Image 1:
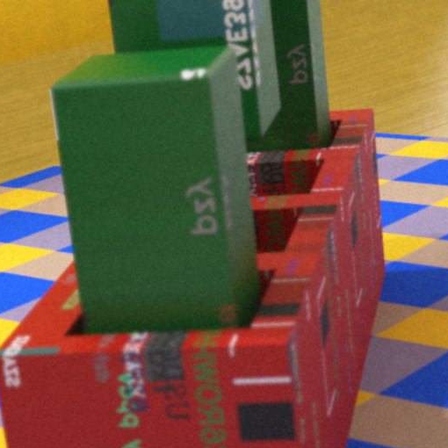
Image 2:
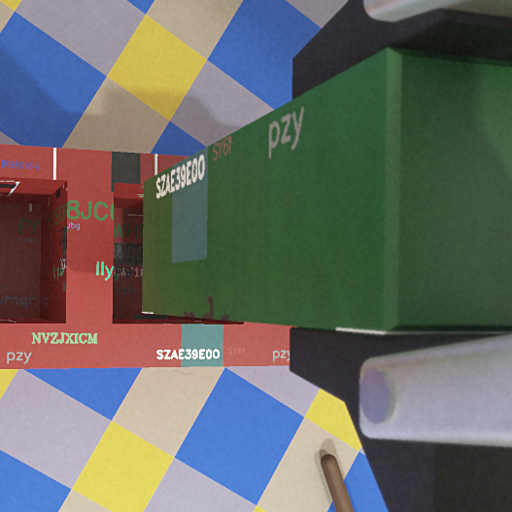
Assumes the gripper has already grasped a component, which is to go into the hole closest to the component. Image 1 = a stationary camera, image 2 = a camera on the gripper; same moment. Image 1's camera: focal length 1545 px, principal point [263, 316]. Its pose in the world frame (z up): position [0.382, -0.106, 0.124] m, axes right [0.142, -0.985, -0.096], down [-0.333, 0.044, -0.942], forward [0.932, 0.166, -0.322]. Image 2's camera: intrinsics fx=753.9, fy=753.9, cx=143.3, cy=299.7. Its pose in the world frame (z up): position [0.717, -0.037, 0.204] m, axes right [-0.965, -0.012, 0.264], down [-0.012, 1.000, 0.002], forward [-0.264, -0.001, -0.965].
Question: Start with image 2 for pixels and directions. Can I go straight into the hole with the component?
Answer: Yes. It's lined up and straight, so slide it straight in.
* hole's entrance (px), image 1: [216, 232]
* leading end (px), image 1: [206, 131]
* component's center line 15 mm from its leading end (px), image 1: [197, 52]
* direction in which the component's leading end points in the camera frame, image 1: [0.10, 0.94, 0.32]
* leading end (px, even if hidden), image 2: [203, 249]
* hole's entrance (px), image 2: [180, 255]
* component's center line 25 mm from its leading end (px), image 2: [254, 240]
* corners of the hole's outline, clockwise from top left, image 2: [114, 182], [245, 189], [243, 324], [112, 323]
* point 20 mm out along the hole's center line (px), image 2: [211, 249]
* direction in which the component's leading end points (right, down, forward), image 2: [-0.26, -0.01, 0.96]
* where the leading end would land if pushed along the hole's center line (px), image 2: [173, 254]
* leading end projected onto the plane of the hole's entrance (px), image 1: [217, 230]
